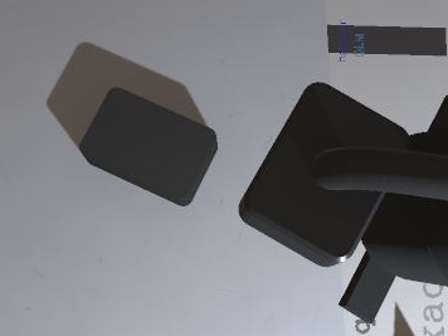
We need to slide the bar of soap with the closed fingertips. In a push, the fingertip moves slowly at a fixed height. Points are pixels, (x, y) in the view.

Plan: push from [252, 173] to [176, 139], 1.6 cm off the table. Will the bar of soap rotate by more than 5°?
Yes
